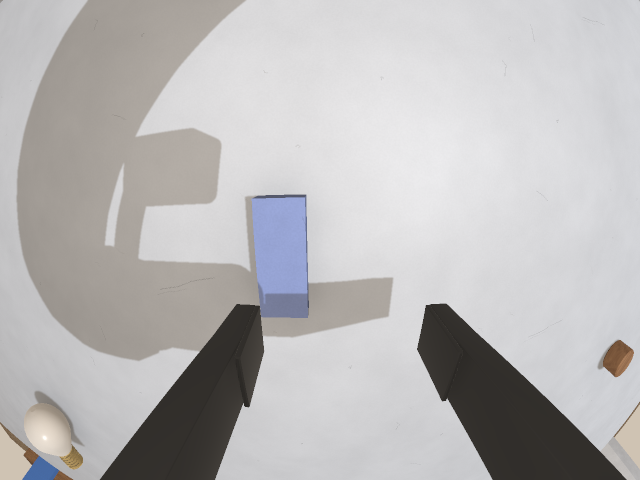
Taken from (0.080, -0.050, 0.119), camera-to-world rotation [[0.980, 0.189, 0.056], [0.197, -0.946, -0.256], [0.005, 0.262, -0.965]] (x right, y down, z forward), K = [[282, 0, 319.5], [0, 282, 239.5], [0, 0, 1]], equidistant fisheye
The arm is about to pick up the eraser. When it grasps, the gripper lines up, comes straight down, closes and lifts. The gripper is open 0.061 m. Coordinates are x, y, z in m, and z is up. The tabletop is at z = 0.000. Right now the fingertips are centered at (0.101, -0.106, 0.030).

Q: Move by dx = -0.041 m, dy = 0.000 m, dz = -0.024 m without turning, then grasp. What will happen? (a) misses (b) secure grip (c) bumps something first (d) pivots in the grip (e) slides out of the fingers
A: b
